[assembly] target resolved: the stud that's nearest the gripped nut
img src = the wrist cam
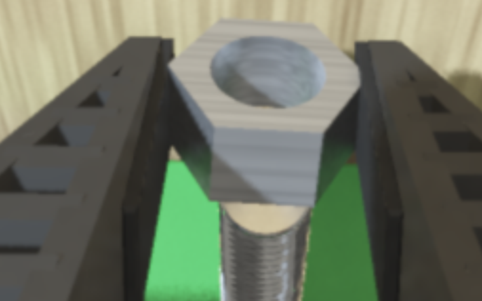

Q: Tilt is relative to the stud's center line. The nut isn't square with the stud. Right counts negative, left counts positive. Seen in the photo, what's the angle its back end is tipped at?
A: -3°
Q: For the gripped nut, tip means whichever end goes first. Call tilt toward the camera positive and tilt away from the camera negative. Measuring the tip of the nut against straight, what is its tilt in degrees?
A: +21°
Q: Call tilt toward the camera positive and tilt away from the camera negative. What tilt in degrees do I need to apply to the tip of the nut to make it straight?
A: -21°
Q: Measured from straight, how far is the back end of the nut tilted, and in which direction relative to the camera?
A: 21°, away from the camera
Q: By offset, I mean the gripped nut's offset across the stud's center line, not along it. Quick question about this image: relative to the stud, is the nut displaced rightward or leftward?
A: It's displaced leftward.
